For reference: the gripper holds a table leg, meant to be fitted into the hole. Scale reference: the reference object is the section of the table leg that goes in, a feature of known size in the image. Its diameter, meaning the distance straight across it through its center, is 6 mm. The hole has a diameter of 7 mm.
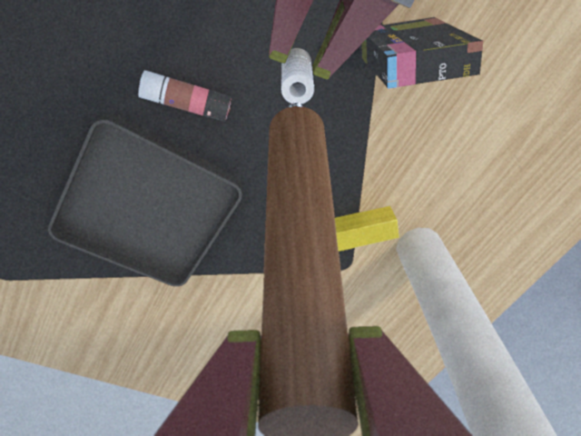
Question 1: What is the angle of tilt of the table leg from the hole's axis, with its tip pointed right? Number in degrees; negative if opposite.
0
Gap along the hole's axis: 8.8 mm
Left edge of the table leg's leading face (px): (288, 108)
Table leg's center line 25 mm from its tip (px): (297, 144)
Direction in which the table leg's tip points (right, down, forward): [-0.01, -0.70, 0.72]

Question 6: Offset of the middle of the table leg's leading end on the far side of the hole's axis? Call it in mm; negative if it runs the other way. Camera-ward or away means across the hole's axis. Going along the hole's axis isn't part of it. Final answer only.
3.3

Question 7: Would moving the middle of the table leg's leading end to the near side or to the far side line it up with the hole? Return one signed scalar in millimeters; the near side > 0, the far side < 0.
3.3
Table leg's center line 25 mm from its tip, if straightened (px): (297, 144)
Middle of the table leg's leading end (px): (295, 108)
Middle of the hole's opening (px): (297, 89)
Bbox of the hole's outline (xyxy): [289, 81, 306, 97]
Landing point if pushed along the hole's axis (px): (295, 97)
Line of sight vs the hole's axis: 28 degrees
